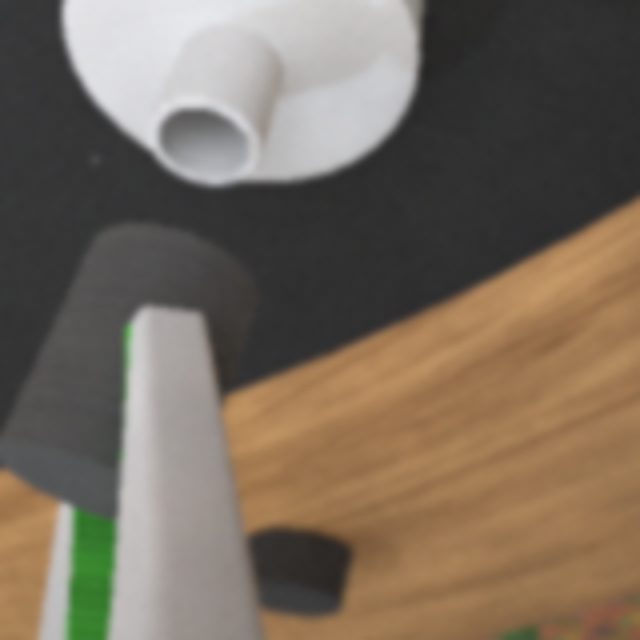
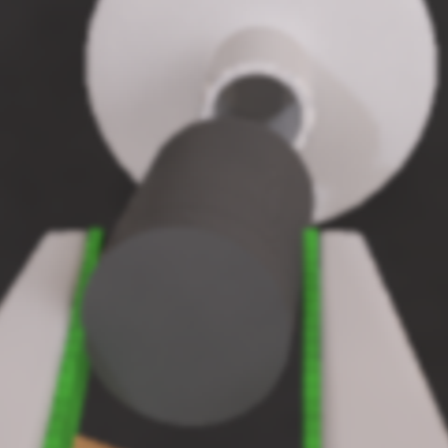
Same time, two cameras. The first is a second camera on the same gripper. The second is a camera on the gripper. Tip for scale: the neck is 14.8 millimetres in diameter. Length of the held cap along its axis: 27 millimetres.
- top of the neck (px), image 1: (203, 143)
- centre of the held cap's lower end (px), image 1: (173, 274)
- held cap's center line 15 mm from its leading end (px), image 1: (128, 388)
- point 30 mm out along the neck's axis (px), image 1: (131, 339)
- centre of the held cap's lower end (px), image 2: (229, 196)
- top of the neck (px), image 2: (256, 117)
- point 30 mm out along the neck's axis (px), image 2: (246, 228)
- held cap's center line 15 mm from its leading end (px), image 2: (206, 262)
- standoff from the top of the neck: 18.5 mm
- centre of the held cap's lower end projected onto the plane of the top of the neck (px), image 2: (238, 131)
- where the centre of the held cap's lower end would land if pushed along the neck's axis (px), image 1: (212, 161)
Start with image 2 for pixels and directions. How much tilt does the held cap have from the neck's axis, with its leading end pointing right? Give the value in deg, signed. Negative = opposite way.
6
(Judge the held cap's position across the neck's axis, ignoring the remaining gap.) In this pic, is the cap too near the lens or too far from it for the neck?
Too far
